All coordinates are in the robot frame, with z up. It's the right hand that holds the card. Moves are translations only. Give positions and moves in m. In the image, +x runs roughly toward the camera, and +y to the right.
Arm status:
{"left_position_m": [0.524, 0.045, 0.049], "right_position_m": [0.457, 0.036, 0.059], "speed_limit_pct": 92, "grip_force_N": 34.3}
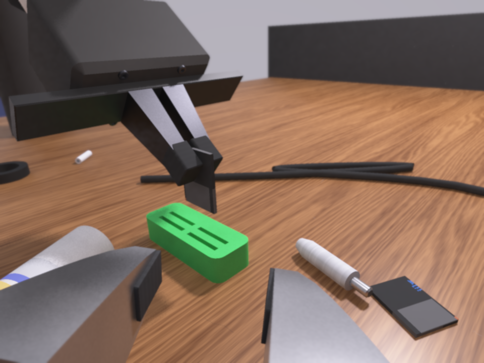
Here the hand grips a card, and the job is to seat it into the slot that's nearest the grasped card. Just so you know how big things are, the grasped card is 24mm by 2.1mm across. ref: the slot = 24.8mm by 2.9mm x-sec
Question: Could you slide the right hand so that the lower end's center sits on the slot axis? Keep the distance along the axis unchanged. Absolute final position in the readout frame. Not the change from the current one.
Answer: [0.456, 0.035, 0.059]
